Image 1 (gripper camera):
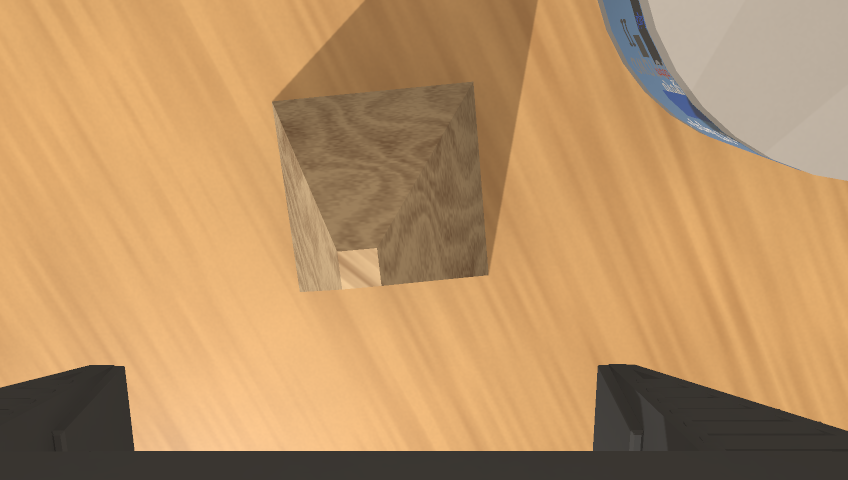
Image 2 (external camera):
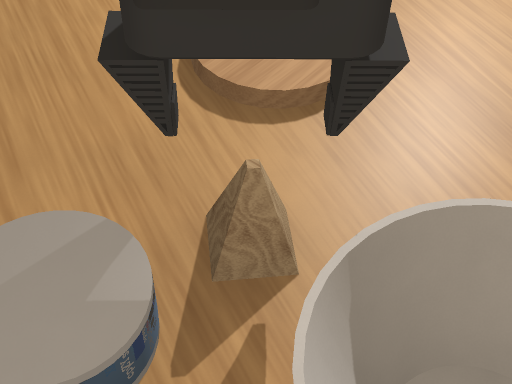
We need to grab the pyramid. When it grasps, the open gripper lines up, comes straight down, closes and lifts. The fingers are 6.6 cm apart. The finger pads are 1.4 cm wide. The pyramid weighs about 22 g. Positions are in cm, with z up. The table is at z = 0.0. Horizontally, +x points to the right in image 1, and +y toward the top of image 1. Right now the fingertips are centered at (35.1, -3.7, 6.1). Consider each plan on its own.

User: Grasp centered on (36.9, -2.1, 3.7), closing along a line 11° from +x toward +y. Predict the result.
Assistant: It's held firmly, and lifts cleanly.

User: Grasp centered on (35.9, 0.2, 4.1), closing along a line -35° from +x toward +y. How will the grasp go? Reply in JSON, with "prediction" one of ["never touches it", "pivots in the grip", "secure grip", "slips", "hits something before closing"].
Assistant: {"prediction": "never touches it"}

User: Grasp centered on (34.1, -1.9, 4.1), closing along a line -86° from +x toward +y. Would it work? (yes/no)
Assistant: yes
